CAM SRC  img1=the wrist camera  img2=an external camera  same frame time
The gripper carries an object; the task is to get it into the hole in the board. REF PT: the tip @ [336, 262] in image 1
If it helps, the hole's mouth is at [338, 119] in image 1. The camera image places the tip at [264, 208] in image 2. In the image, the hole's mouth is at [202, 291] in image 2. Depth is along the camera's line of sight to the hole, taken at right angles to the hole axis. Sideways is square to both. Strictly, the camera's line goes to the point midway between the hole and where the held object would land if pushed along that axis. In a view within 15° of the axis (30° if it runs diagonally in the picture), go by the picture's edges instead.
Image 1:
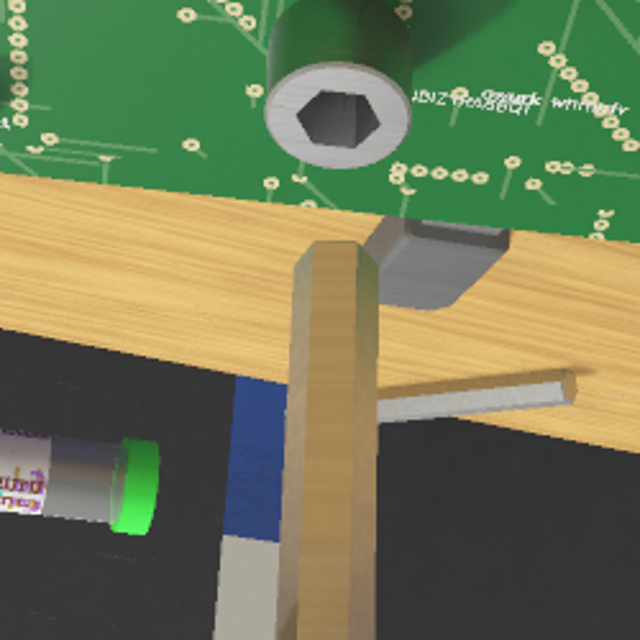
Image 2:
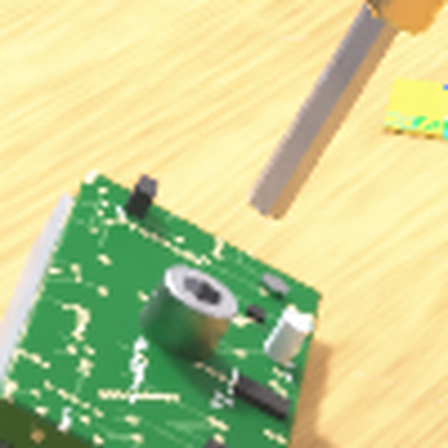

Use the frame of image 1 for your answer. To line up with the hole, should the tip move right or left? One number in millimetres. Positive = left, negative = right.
0.3
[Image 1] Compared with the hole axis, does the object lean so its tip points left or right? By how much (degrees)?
0°
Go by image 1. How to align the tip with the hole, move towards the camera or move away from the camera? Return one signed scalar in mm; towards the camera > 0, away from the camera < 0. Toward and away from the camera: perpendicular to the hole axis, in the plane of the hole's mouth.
-1.5
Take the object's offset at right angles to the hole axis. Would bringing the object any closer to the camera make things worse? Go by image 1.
Yes
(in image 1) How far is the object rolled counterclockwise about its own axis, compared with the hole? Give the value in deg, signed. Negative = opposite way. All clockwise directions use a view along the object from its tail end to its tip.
9
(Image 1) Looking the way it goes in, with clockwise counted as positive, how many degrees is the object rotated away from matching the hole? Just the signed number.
-9
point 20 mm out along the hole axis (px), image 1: [333, 275]
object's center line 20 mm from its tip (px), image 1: [331, 442]
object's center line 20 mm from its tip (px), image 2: [321, 115]
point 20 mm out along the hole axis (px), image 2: [257, 201]
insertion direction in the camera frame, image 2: [-0.40, 0.77, 0.49]
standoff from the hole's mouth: 19.6 mm
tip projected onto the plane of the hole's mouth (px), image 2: [210, 295]
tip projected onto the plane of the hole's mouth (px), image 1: [341, 109]
